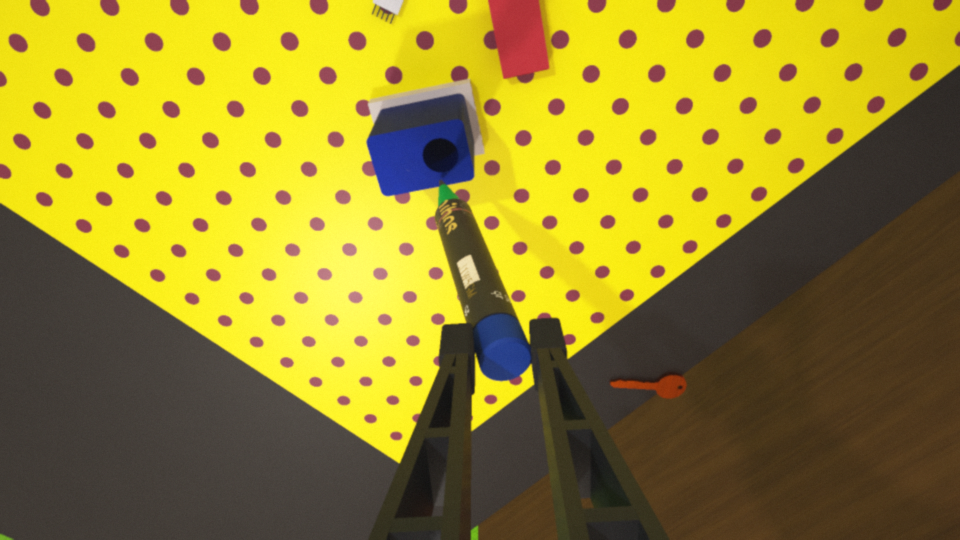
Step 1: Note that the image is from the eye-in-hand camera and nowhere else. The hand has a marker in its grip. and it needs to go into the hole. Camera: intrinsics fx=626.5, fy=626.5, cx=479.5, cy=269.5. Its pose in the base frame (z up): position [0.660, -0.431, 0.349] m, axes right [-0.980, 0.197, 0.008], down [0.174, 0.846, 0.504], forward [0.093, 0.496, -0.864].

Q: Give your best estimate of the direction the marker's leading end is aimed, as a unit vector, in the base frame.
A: [0.18, -0.04, -0.98]
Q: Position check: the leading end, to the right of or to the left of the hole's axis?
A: right
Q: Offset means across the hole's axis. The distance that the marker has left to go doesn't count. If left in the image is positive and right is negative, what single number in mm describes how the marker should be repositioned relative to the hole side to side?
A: +1.8 mm
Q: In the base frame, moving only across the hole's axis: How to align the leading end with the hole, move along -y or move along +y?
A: -y
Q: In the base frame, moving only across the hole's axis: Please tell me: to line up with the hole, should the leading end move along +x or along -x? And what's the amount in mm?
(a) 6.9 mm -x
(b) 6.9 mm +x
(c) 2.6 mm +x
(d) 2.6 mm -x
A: d
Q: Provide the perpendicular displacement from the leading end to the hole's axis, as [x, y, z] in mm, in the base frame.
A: [-2.6, -12.2, 0.0]
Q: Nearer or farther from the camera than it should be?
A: farther
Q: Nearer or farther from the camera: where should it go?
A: nearer
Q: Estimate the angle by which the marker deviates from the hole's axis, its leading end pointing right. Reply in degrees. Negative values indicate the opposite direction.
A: -11
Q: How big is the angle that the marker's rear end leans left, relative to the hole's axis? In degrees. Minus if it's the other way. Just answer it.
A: -11
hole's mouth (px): (440, 155)
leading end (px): (440, 181)
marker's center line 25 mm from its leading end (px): (448, 201)
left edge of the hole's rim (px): (422, 153)
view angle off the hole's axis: 20 degrees
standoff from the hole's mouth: 2.4 mm
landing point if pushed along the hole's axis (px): (441, 179)
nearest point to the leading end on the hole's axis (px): (440, 157)
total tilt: 11 degrees
